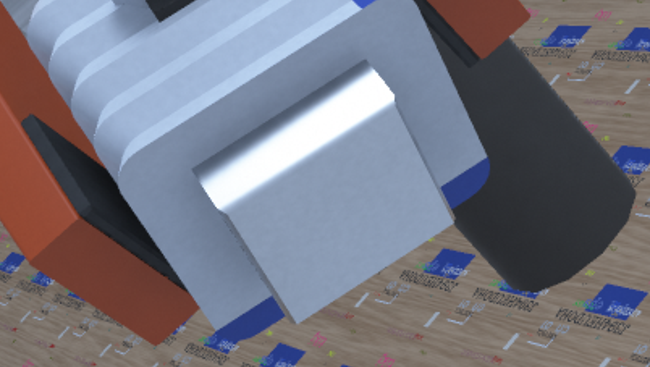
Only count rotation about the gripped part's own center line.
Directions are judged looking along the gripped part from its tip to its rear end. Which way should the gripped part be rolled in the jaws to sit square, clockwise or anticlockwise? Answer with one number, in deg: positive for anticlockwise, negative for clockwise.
+13
